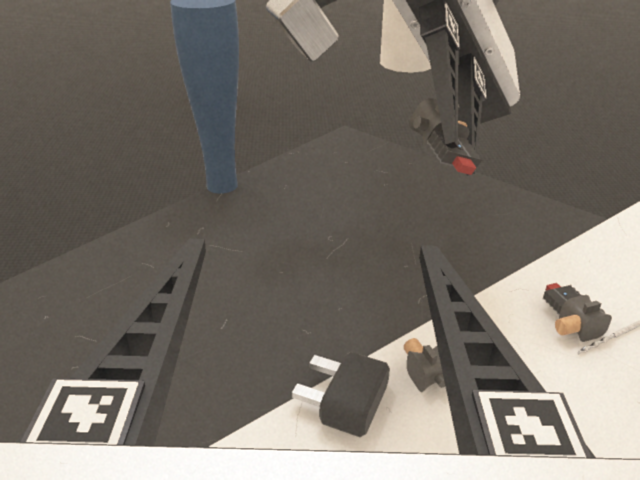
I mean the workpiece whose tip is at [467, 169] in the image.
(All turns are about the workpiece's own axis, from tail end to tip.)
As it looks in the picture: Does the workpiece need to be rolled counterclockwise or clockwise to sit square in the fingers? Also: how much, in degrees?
30.5° clockwise
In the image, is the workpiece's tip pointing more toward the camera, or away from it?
Toward
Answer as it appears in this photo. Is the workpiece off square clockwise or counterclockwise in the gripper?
Counterclockwise
